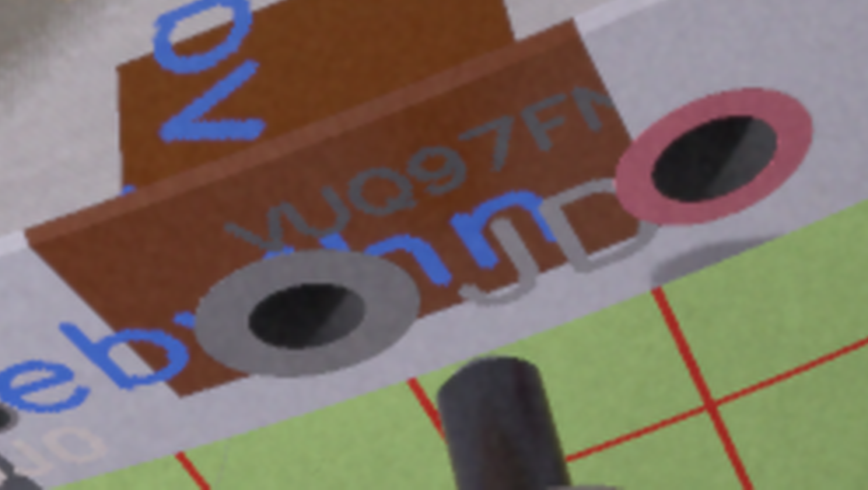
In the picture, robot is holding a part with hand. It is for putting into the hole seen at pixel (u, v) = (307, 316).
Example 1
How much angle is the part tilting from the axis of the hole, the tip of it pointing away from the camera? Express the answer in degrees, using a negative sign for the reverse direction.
3
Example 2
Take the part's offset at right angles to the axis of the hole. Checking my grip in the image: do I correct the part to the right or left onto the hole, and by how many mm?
Left, 8.6 mm
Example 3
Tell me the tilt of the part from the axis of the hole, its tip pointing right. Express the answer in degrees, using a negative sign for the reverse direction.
-3
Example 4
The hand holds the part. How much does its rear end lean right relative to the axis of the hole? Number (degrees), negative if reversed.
3
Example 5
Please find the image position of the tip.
[485, 377]
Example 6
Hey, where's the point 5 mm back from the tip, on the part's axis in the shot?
[506, 455]
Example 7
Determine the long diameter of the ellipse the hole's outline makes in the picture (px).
119 px
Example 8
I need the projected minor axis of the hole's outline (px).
65 px
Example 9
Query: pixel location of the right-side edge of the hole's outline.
[365, 305]
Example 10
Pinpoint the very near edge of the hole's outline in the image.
[299, 283]
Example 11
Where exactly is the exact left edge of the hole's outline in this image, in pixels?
[248, 326]
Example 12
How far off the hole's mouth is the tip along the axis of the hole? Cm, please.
0.56 cm
